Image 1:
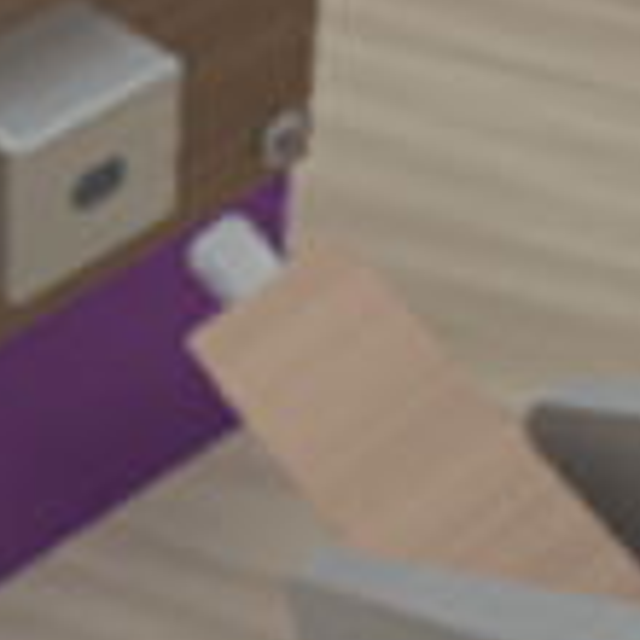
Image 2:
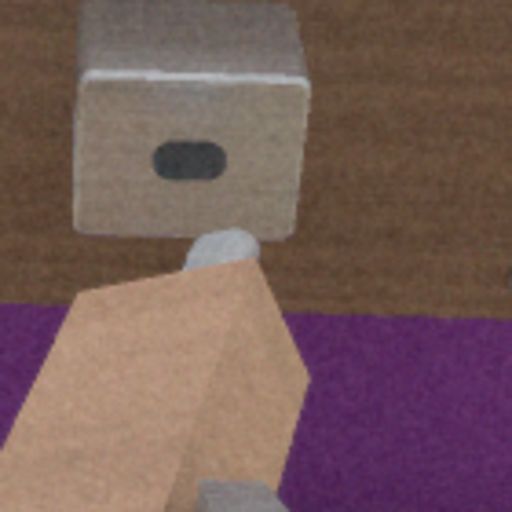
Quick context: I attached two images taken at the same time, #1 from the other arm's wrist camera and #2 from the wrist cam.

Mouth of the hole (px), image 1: (98, 184)
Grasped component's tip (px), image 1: (217, 241)
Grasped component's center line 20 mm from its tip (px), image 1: (362, 413)
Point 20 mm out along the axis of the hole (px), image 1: (302, 320)
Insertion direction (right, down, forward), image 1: [-0.66, -0.48, 0.57]
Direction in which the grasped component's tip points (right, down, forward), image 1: [-0.41, -0.57, 0.71]
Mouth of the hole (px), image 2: (189, 161)
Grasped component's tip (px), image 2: (226, 248)
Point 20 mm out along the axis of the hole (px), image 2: (207, 340)
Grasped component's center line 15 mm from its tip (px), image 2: (173, 385)
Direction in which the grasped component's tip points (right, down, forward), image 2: [0.32, -0.46, 0.83]
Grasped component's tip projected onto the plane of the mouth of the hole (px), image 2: (215, 164)
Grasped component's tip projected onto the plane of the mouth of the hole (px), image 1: (118, 175)

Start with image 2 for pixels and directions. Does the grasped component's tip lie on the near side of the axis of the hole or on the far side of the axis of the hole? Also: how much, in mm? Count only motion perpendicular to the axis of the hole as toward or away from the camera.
Far side, 1 mm

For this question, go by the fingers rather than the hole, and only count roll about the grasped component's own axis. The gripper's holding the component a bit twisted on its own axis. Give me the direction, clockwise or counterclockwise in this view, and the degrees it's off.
Counterclockwise, 27°

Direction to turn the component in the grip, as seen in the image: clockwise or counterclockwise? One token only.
clockwise

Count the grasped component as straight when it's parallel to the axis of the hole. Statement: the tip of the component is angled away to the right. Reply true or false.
true

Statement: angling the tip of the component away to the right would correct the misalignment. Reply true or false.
false

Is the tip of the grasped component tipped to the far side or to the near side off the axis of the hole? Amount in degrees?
Far side, 4 degrees

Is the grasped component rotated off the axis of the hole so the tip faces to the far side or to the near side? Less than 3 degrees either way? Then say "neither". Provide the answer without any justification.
Far side

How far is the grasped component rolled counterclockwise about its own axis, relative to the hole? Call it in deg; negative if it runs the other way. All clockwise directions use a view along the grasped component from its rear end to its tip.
27

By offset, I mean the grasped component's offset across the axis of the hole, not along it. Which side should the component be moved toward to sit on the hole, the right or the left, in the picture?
left

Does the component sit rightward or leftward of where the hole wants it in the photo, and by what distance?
Rightward, 2 mm
